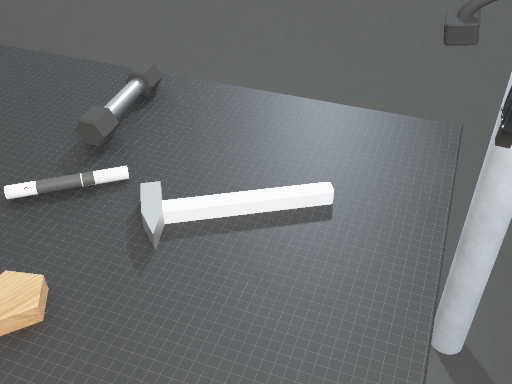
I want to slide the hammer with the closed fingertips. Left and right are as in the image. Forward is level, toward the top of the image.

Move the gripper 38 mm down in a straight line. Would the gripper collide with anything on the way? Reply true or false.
false
